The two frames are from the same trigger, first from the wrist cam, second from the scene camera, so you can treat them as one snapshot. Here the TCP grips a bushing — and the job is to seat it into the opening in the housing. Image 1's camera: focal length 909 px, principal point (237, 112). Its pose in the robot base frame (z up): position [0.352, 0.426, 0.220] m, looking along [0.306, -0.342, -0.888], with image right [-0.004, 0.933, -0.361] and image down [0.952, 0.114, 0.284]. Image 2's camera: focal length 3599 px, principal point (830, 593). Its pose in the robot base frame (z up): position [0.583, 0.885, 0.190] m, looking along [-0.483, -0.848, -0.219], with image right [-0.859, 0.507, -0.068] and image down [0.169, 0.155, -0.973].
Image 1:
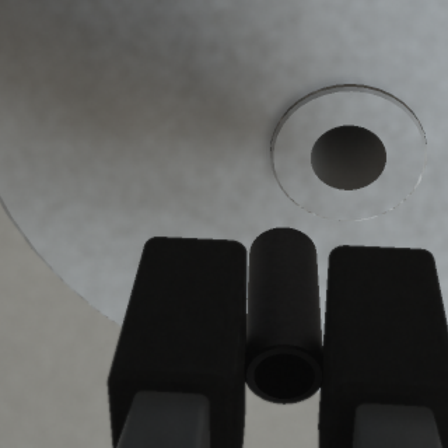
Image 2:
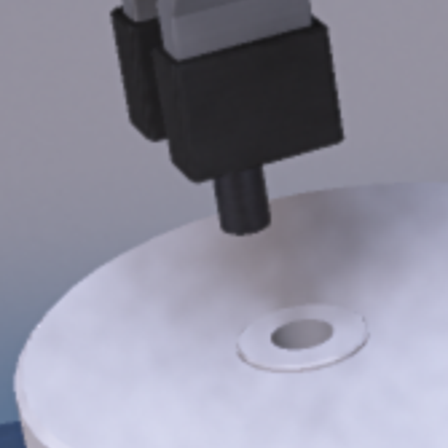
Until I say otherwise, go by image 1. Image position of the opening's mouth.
(348, 158)

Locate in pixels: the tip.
(283, 254)

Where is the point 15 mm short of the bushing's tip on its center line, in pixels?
(284, 352)

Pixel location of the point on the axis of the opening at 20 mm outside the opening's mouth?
(355, 258)

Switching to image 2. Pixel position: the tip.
(245, 223)

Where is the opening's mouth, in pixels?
(302, 334)

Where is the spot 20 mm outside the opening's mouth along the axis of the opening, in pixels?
(281, 209)

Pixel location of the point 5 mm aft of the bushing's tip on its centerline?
(240, 192)

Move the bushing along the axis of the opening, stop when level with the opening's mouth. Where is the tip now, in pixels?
(262, 321)

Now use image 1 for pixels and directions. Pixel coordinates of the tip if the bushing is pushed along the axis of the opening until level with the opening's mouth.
(286, 177)

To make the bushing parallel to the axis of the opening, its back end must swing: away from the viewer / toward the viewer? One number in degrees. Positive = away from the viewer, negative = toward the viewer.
-0.3

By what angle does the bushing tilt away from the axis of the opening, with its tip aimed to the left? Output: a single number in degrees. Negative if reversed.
1.9

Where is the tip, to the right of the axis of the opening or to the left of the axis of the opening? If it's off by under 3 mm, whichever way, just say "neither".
Left

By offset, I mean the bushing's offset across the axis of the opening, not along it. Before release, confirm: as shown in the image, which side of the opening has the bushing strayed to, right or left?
Left

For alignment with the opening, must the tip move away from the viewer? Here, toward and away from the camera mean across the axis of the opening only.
No

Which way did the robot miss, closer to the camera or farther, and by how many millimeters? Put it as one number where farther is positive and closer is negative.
+2.7 mm

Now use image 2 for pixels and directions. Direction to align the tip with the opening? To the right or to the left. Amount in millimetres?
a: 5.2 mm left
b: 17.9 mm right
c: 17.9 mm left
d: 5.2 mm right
d
